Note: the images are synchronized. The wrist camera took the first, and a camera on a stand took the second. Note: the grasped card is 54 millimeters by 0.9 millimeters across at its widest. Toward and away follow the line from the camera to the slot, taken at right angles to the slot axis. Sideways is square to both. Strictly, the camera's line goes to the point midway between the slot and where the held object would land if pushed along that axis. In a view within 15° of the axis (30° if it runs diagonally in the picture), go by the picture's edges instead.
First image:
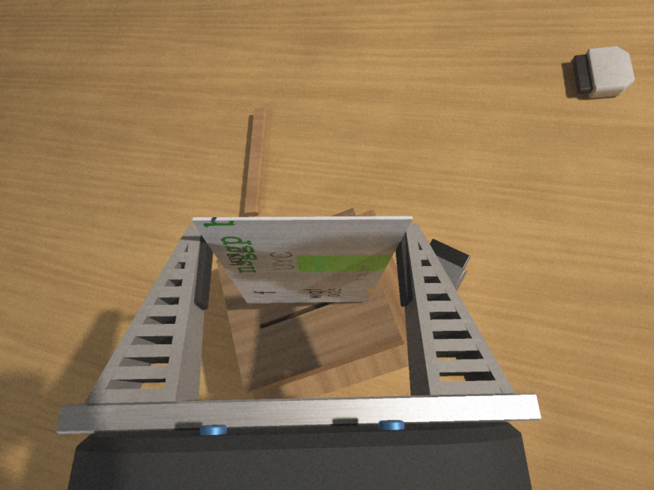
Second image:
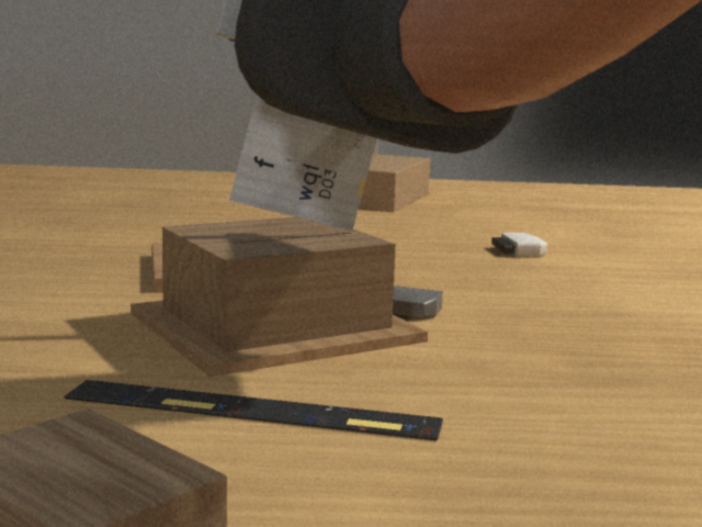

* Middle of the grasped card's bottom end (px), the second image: (292,216)
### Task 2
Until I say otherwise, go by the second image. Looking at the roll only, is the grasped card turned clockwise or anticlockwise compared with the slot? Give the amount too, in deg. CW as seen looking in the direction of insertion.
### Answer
16° clockwise
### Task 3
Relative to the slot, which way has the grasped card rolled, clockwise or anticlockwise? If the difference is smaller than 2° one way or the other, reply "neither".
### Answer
Clockwise
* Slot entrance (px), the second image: (293,237)
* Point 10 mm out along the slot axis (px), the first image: (308,304)
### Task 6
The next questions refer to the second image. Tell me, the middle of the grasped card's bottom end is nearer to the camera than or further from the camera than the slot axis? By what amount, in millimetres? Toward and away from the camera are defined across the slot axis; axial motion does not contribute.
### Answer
1.3 mm further
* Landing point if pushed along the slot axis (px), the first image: (312,304)
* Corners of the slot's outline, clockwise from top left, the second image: (231,242), (348,232), (351,233), (233,243)
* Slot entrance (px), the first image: (313,307)
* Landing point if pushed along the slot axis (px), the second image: (291,237)
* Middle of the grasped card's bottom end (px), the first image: (307,301)
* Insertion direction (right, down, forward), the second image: [-0.04, 0.97, 0.23]
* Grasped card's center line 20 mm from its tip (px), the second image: (304,169)
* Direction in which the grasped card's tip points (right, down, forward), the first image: [-0.03, 0.37, 0.93]
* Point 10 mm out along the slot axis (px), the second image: (293,214)
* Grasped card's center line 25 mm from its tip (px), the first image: (306,286)
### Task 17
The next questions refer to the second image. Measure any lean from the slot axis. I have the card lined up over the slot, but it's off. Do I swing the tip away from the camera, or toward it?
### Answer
Away from the camera.
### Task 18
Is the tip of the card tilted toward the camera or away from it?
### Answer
toward
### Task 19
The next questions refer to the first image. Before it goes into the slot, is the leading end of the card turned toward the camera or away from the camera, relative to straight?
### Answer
away
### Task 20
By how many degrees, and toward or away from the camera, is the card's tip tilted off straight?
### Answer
10 degrees, away from the camera.
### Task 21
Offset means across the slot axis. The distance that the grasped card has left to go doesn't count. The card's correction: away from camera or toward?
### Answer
Toward the camera.
